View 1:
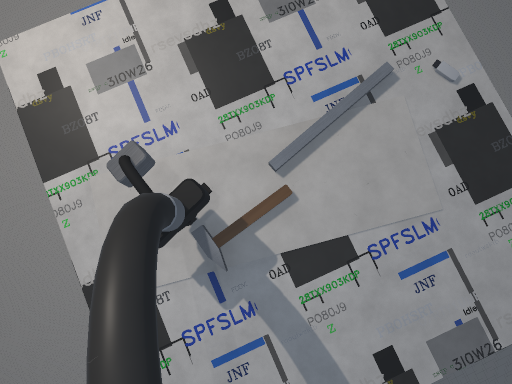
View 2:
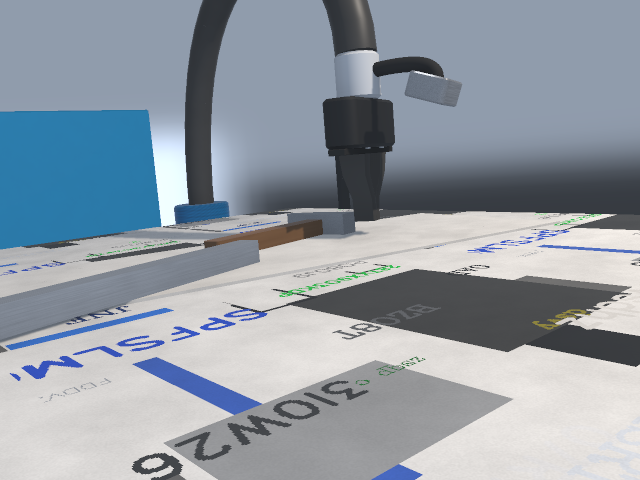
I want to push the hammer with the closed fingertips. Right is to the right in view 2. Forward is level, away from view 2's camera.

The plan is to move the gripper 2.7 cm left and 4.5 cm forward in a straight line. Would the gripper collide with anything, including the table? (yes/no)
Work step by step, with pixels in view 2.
Path of the gripper's tip: (367, 220) to (339, 218)
Height above the table: 1.4 cm to 1.4 cm
After 1.2 cm, a finger hits the hammer at (354, 211).
Answer: yes
